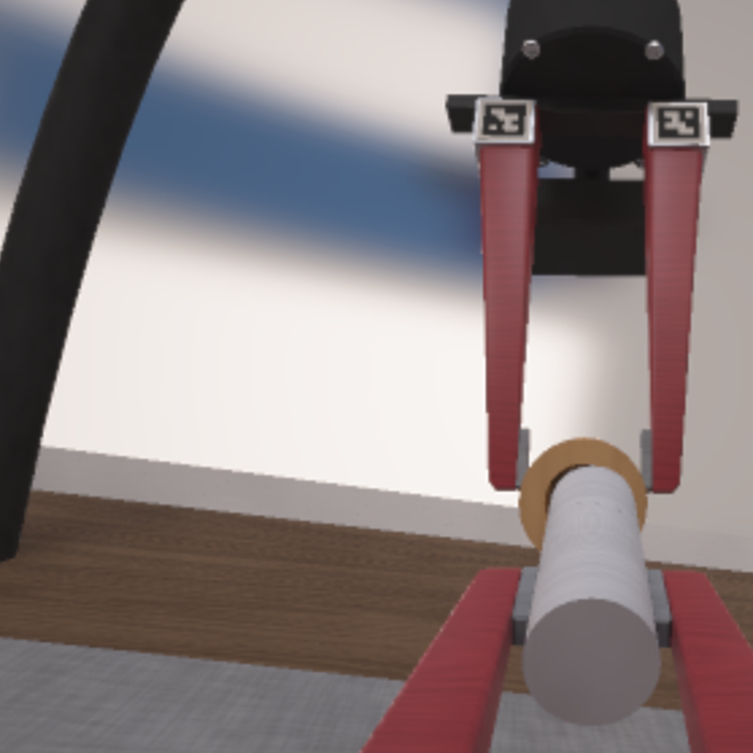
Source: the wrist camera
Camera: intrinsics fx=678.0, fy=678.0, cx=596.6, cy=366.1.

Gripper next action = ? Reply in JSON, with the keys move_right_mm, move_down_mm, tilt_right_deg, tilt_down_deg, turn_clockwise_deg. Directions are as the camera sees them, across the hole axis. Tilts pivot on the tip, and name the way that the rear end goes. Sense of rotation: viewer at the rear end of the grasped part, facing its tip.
{"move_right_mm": -2.1, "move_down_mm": 0.8, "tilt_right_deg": 0, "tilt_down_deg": -14, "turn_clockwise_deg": 0}
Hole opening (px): (583, 502)
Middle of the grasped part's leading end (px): (592, 506)
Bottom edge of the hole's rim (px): (583, 542)
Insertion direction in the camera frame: [-0.01, 0.10, 1.00]
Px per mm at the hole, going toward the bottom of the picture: 4.8
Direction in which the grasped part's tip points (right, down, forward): [0.00, -0.15, 0.99]
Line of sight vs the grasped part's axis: 20°
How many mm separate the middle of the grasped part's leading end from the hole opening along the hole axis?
Hard to tell from nearly end-on: about 13 to 29 mm. A look from the side would help.
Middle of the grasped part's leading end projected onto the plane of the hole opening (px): (592, 498)
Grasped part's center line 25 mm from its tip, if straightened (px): (592, 524)
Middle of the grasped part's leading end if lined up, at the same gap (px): (581, 511)
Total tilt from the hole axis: 14°
